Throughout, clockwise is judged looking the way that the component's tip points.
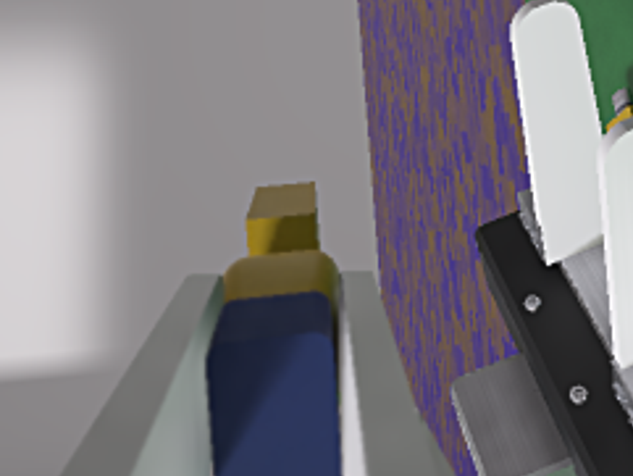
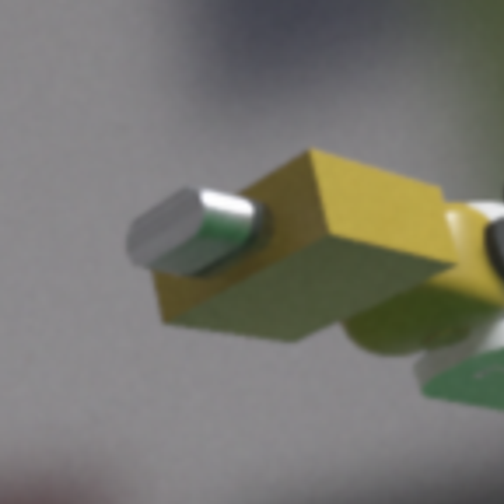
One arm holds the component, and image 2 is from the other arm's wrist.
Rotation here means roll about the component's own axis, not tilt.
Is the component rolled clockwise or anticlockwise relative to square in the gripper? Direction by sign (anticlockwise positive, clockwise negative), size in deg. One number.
5
